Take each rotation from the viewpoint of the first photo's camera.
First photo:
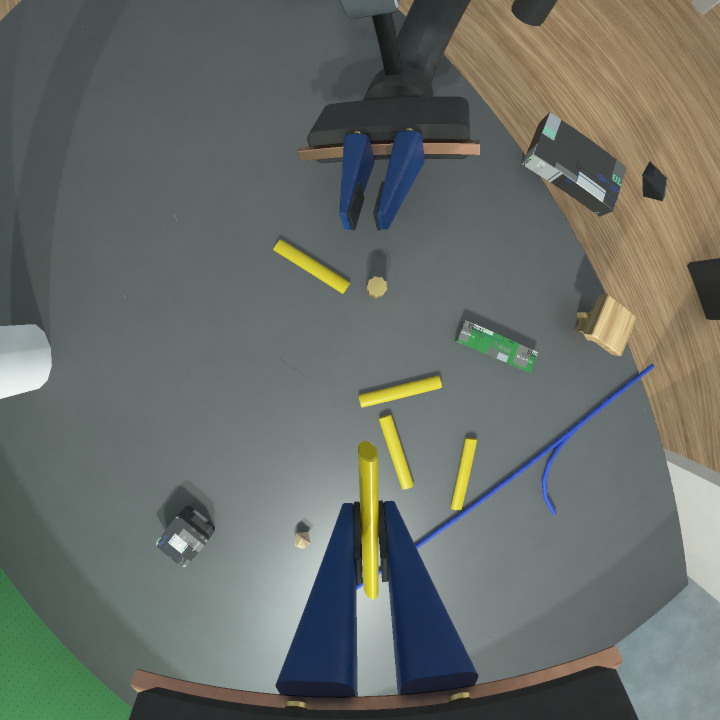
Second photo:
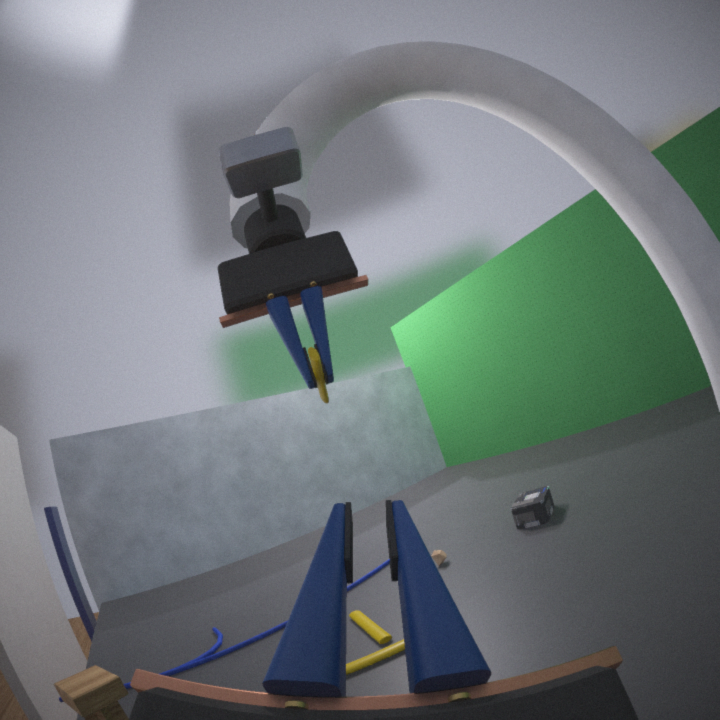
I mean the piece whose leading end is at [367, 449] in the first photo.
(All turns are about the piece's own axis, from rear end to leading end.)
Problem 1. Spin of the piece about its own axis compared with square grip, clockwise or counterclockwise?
counterclockwise
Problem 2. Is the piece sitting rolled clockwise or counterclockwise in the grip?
counterclockwise
